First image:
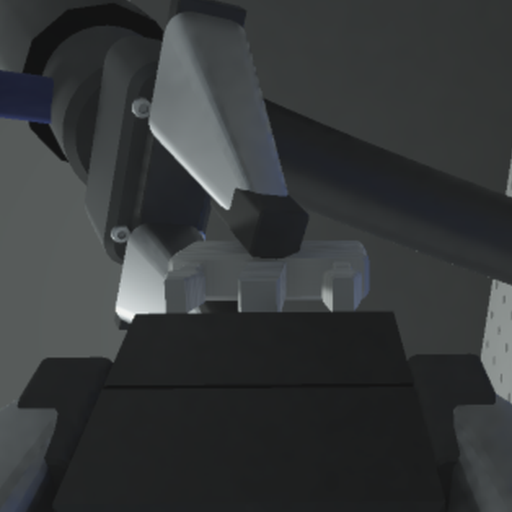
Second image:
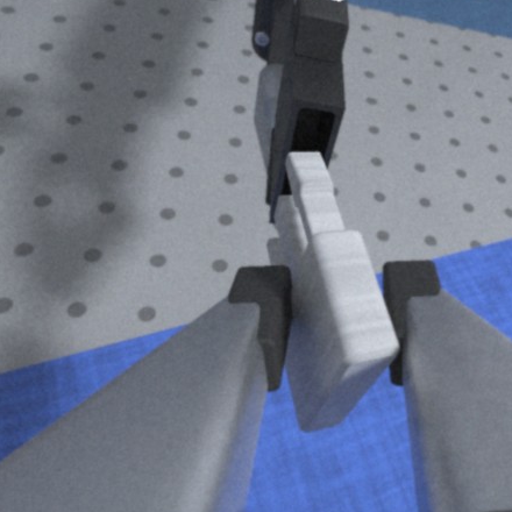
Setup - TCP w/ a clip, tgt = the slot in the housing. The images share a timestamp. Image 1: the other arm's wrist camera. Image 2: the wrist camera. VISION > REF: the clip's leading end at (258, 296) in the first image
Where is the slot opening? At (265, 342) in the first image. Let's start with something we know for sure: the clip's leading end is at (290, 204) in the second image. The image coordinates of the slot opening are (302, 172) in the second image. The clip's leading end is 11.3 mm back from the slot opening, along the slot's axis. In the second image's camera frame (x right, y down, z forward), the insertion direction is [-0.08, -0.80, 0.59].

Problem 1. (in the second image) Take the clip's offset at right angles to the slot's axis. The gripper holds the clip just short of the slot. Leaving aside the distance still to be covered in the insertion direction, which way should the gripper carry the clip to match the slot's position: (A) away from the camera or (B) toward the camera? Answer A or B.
A
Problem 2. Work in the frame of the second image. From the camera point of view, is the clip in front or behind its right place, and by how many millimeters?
In front, 1.8 mm
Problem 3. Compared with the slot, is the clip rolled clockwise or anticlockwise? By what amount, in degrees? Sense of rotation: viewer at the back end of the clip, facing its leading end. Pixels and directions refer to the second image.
0°
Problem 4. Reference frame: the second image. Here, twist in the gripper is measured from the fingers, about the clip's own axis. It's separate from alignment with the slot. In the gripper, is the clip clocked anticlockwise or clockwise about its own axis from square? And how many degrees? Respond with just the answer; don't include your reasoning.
Clockwise, 17°
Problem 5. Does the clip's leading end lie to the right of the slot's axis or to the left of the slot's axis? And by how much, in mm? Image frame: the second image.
Left, 2.5 mm
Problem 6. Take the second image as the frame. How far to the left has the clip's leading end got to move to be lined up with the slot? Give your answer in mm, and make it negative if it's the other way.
-2.5
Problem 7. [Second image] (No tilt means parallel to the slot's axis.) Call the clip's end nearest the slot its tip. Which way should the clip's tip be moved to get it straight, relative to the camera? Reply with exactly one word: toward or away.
away
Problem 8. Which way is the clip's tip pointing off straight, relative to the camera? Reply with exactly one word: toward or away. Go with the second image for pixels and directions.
toward
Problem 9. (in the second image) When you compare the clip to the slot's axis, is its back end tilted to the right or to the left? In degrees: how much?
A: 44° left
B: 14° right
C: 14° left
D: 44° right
B
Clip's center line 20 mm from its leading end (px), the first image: (268, 277)
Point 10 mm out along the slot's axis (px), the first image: (267, 314)
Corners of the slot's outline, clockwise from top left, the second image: (299, 106), (337, 112), (305, 224), (275, 220)
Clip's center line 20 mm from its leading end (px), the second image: (312, 285)
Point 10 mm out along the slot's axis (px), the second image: (302, 205)
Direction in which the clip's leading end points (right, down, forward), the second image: [-0.30, -0.83, 0.48]
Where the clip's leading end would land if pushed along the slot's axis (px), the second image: (291, 166)
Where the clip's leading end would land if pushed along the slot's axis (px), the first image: (255, 327)
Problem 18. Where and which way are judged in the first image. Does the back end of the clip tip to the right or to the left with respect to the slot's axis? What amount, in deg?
Right, 4°
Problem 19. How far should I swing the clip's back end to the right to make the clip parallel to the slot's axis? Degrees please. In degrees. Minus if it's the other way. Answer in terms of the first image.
-4
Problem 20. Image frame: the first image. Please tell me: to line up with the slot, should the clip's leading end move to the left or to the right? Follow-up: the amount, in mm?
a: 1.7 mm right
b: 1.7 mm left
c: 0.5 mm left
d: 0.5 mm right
a
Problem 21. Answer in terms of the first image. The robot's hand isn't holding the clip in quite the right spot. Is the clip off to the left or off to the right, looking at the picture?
It's off to the left.
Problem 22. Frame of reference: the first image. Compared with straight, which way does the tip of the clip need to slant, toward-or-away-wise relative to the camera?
Away from the camera
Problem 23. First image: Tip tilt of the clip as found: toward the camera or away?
As found, the tip is tilted 14° toward the camera.
